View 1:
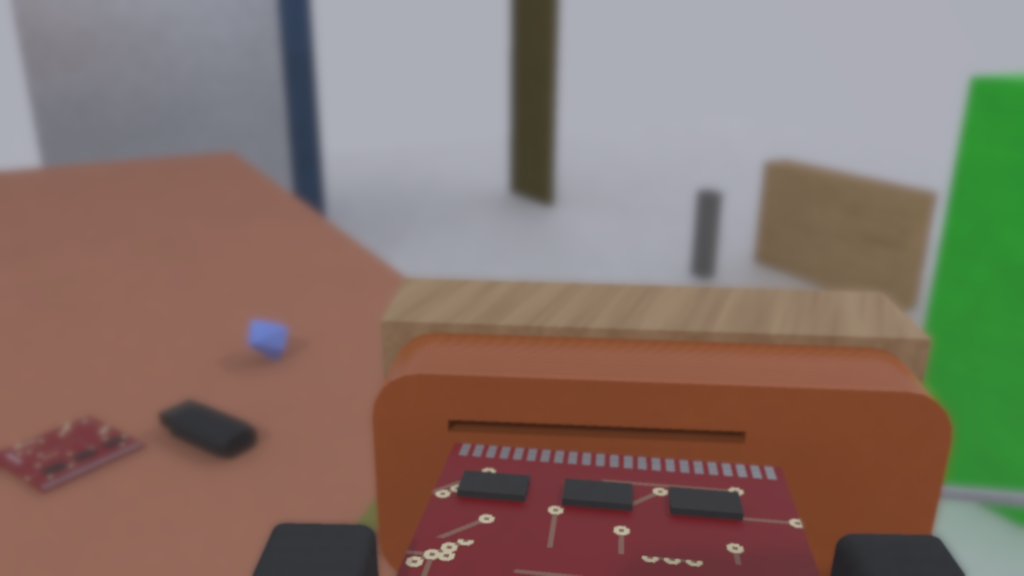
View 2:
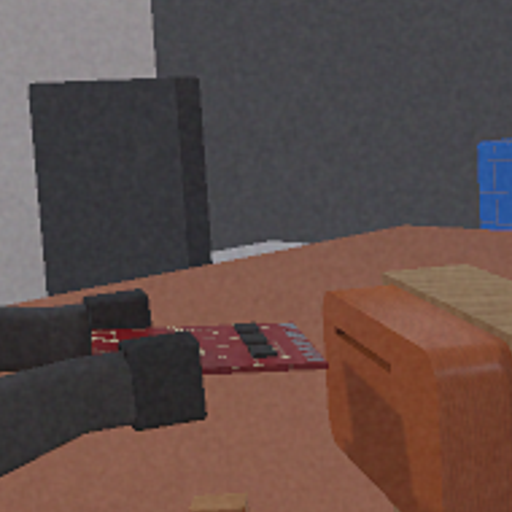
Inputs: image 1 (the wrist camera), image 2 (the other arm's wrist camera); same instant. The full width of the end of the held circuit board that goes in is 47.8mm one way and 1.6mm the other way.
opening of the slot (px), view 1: (595, 431)
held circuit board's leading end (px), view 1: (613, 458)
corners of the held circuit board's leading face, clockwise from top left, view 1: (457, 442), (777, 466), (776, 476), (457, 451)
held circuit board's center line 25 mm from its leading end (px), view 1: (609, 558)
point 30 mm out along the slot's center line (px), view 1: (600, 547)
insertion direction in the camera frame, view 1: [0.07, -0.34, 0.94]
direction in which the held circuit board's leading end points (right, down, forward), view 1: [0.14, -0.28, 0.95]
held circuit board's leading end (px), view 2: (309, 344)
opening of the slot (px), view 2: (360, 347)
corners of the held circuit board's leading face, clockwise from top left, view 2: (294, 322), (328, 361), (328, 368), (294, 329)
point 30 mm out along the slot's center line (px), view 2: (235, 362)
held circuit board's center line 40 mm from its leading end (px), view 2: (133, 351)
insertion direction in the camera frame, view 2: [0.95, -0.09, 0.31]
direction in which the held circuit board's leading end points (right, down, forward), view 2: [0.97, -0.03, 0.25]
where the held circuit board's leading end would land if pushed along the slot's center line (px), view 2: (362, 338)
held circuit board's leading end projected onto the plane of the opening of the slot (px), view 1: (610, 417)
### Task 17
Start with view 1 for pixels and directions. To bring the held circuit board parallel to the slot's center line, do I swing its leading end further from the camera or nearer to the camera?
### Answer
nearer
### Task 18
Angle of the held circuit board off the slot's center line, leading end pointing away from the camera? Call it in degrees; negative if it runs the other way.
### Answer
3.6
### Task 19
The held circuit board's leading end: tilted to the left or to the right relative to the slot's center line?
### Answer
right
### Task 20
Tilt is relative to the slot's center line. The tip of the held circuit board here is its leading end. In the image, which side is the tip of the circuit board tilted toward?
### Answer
Right
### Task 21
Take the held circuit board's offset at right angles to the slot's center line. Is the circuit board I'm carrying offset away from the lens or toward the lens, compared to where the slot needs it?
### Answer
It's offset toward the lens.
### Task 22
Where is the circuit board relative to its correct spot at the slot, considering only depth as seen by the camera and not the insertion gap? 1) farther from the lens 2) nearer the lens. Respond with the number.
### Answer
2
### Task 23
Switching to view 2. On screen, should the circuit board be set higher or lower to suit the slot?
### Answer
lower
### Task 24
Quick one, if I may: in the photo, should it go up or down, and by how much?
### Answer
Down, 2 mm
